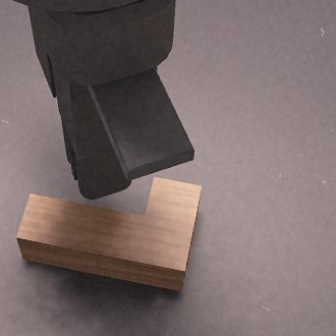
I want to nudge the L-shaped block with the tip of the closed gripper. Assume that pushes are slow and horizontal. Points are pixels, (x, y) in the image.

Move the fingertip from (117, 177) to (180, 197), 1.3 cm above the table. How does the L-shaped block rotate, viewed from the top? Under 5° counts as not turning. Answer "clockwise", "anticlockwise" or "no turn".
clockwise

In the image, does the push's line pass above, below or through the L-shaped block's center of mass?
Above it

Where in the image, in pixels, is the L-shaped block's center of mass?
(120, 236)
